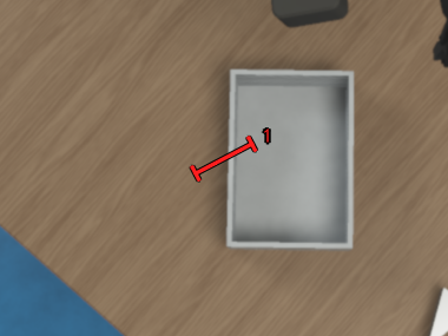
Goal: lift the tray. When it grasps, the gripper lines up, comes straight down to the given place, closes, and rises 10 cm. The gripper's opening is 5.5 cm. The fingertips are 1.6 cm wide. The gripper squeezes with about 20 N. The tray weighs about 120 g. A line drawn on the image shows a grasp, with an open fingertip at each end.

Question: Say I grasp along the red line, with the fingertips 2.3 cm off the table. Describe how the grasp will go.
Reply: It's held firmly, and lifts cleanly.
